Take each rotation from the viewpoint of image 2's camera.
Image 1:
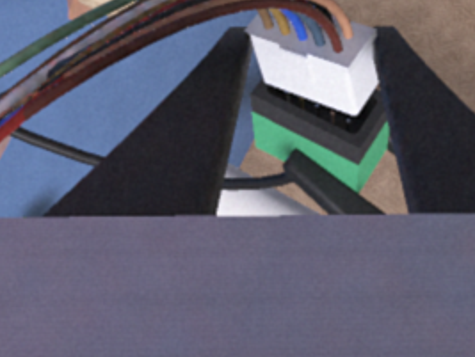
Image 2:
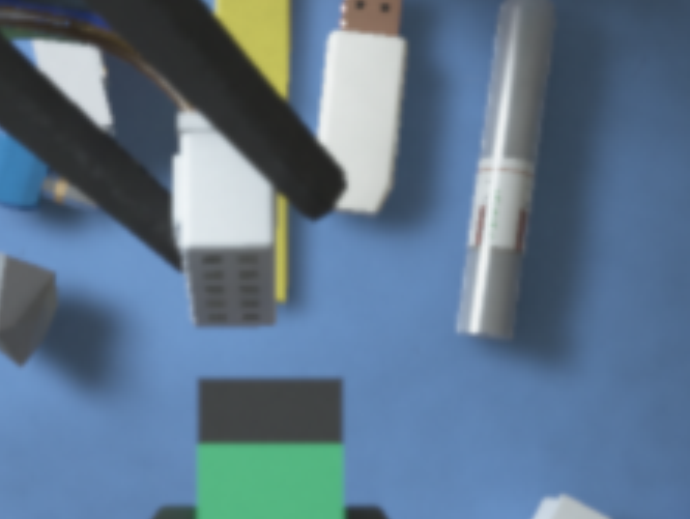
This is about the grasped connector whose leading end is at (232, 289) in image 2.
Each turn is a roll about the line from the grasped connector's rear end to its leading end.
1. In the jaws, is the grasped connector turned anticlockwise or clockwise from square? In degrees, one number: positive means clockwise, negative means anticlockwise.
-31
